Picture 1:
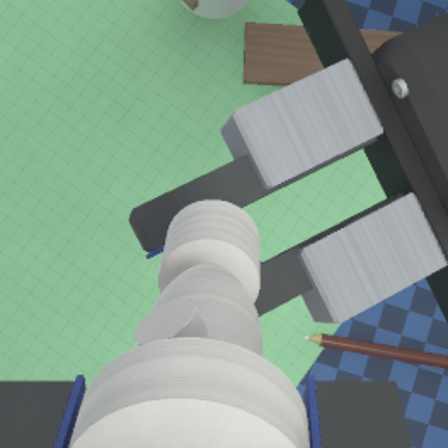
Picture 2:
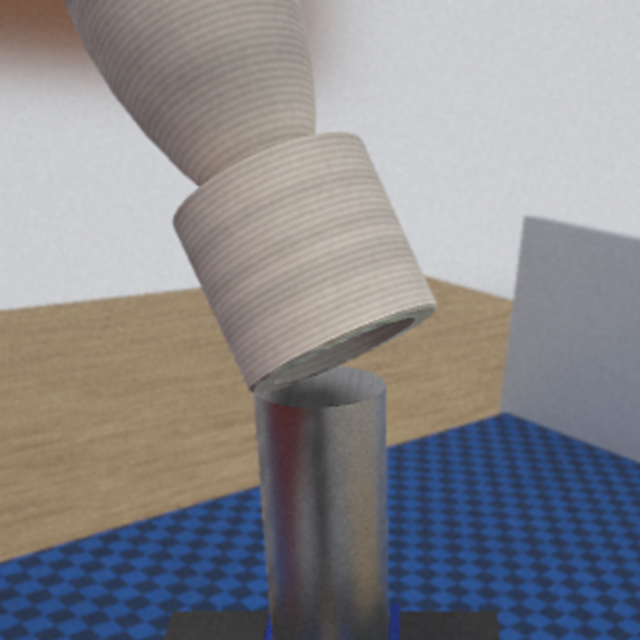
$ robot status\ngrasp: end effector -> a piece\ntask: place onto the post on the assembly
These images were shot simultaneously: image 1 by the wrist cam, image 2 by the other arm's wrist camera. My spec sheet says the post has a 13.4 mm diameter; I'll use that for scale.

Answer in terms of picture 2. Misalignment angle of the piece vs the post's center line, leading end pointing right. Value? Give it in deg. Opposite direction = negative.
22
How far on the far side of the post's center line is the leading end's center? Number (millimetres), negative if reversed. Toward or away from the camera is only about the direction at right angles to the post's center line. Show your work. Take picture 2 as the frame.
Leading end at (344, 351), post at (319, 385)
Gap along the axis ≈ 5.1 mm
Pushed straight on, it lands at (346, 403)
Its miss has a component of 18.9 px closer to the camera
Scale that way ≈ 3.29 px/mm
Offset = 18.9 / 3.29 = 5.7 mm
So: -5.7
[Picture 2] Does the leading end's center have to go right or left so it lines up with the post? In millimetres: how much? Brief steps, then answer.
Leading end at (344, 351), post at (319, 385)
Gap along the axis ≈ 5.1 mm
Pushed straight on, it lands at (346, 403)
Its miss has a component of 26.3 px right
Scale that way ≈ 10.15 px/mm
Offset = 26.3 / 10.15 = 2.6 mm
So: 2.6 mm left
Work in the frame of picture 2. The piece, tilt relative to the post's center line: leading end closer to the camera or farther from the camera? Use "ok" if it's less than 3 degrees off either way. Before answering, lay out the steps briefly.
If it were straight, the piece would be seen about 74° from end-on
It's seen about 97° from end-on
Its back end leans 97 - 74 = 23° farther from the camera, so its leading end points closer to the camera
So: Closer
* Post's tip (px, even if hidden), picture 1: (195, 266)
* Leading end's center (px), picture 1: (213, 240)
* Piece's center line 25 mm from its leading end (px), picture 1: (206, 308)
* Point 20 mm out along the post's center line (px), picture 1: (200, 265)
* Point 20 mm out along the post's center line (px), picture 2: (310, 179)
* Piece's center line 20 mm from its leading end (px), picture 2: (254, 154)
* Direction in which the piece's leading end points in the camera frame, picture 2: [0.42, 0.91, 0.05]
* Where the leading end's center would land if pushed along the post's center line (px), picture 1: (211, 242)
